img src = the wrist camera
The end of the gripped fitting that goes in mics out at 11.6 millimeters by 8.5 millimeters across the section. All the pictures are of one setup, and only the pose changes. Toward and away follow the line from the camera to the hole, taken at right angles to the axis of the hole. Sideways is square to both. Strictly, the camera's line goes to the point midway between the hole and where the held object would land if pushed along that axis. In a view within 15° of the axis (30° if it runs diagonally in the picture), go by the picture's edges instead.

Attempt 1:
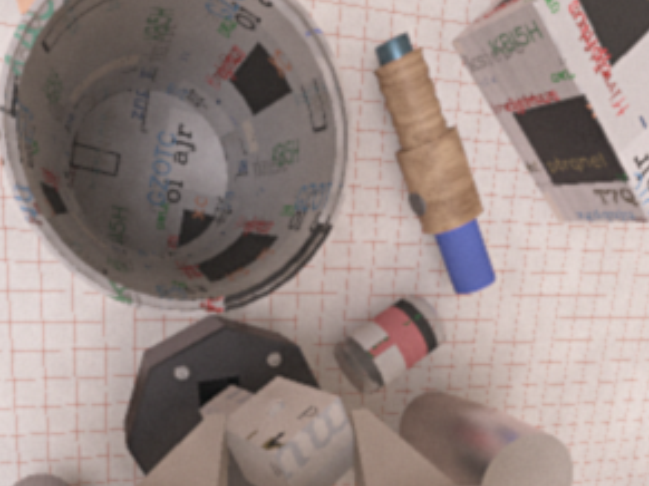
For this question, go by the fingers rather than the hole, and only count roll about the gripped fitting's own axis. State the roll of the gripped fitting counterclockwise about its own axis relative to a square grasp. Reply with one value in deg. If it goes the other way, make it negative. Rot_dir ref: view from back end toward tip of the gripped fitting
24
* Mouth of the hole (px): [219, 393]
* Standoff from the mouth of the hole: 12.5 mm

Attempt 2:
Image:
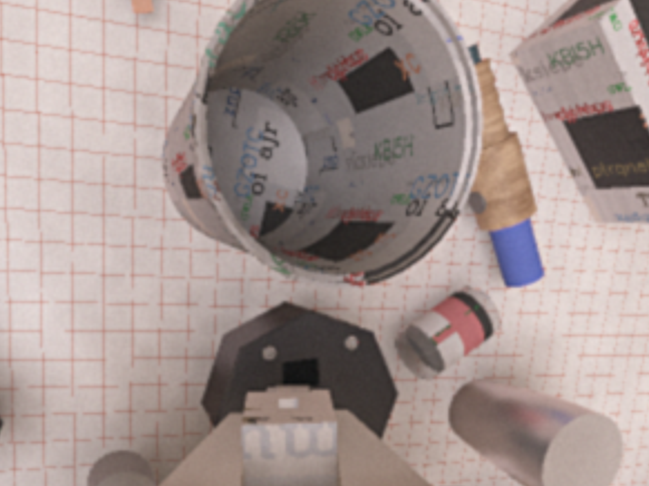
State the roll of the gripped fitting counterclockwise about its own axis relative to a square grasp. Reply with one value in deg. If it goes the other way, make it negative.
0
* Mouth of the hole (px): [301, 374]
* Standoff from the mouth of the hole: 17.4 mm

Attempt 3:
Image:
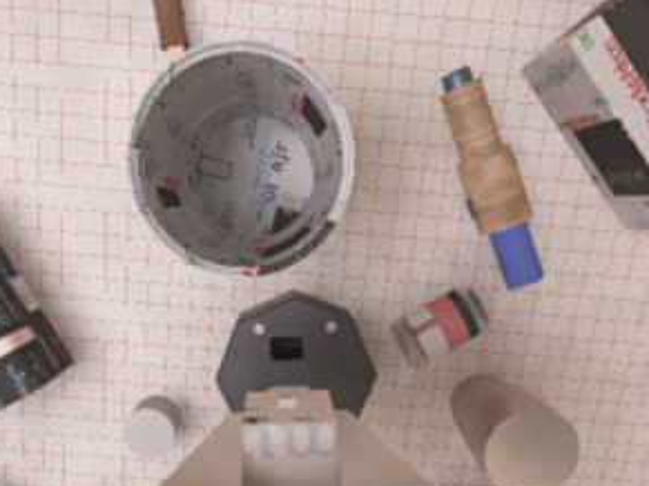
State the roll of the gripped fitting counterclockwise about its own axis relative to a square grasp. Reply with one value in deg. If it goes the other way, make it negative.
0
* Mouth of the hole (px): [286, 348]
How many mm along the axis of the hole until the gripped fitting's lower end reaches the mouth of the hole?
Can't tell exactly when looking along the axis: about 50 to 74 mm. A look from the side would help.

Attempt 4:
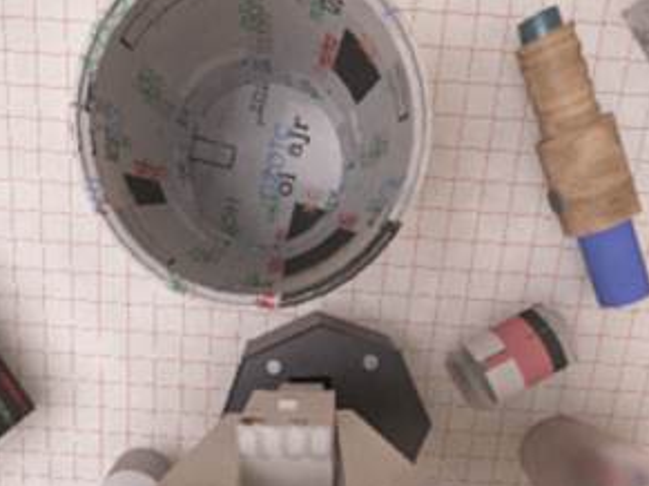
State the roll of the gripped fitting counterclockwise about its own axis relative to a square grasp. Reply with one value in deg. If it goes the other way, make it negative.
0
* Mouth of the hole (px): [310, 391]
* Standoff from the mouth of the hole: 4.8 mm

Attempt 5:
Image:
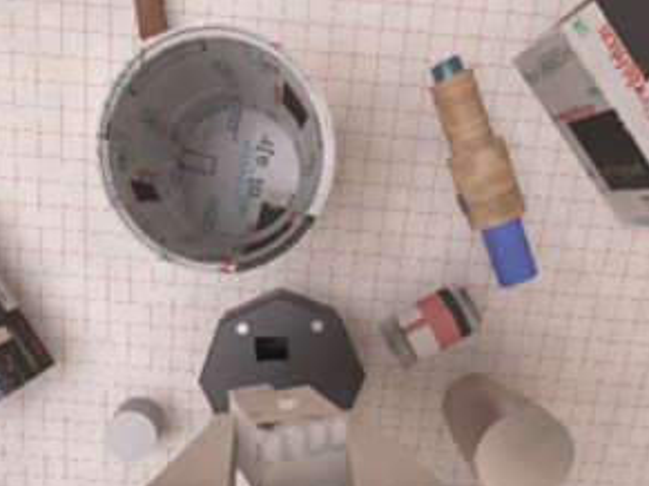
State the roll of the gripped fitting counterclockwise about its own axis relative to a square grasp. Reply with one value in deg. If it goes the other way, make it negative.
1
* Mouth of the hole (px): [271, 349]
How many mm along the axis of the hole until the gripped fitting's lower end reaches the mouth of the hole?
Can't tell exactly when looking along the axis: about 45 to 68 mm. A look from the side would help.

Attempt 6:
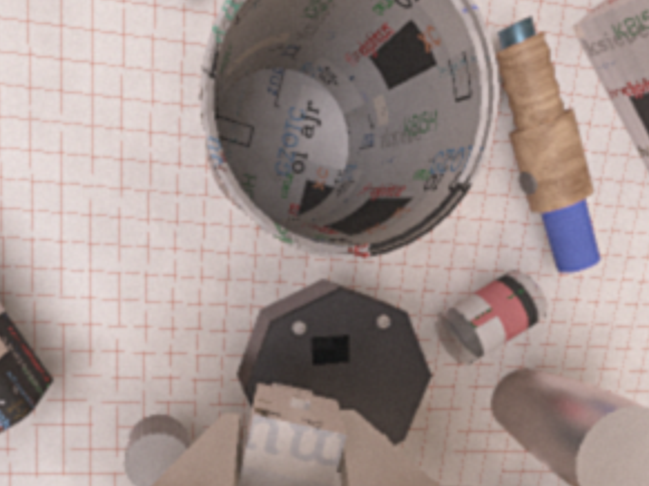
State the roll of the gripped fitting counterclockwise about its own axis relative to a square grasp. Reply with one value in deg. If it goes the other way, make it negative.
-15
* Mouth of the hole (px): [330, 350]
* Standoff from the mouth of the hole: 22.3 mm

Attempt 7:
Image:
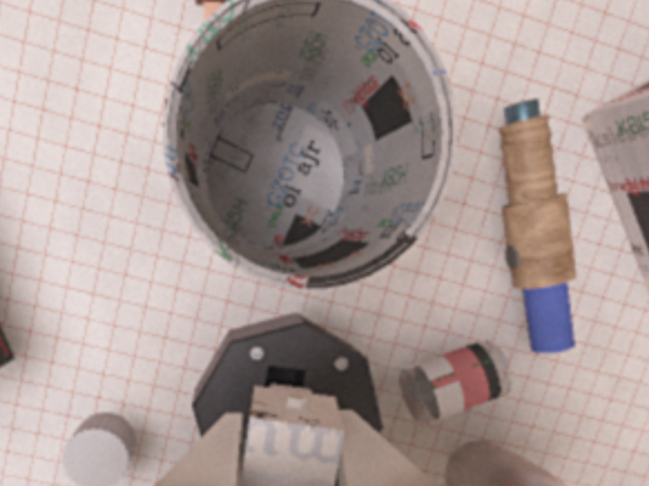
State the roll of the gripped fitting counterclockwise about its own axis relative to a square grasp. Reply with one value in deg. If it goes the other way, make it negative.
-10
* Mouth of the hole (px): [284, 381]
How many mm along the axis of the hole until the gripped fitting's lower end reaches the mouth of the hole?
Can't tell exactly from this far: about 13 to 33 mm. A closer look would settle it.

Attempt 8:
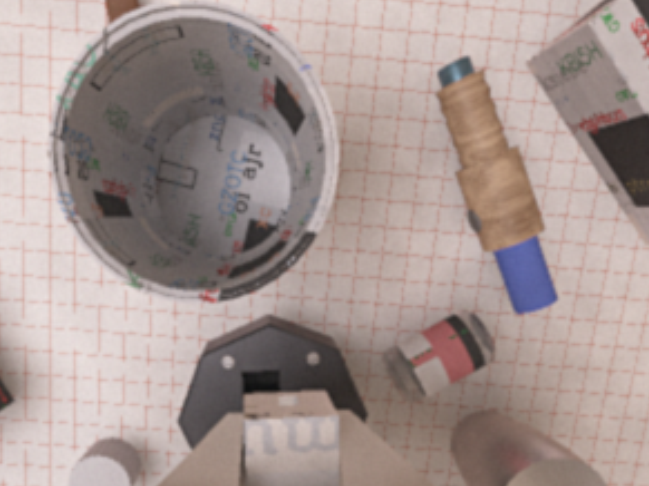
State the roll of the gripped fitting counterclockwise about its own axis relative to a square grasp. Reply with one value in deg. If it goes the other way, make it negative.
0
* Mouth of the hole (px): [261, 384]
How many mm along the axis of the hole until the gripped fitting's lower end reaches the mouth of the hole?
Can't tell exactly from this far: about 16 to 37 mm. A closer look would settle it.
